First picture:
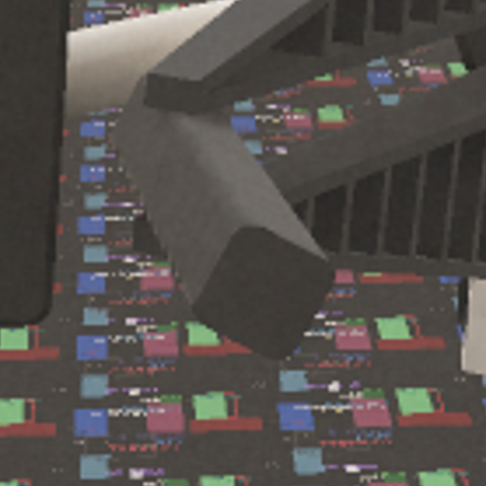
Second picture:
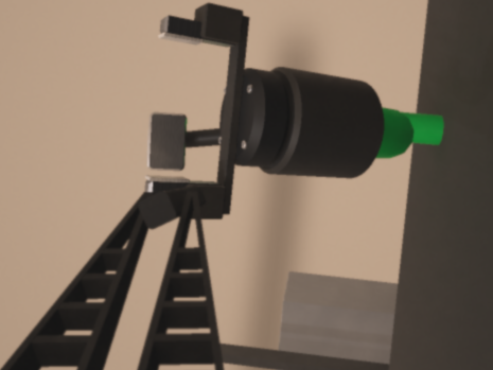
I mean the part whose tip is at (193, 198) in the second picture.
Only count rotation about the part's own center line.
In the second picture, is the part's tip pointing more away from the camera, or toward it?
away
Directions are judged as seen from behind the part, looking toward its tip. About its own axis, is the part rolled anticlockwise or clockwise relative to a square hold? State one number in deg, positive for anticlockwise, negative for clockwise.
24
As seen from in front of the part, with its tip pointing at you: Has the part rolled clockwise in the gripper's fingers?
yes
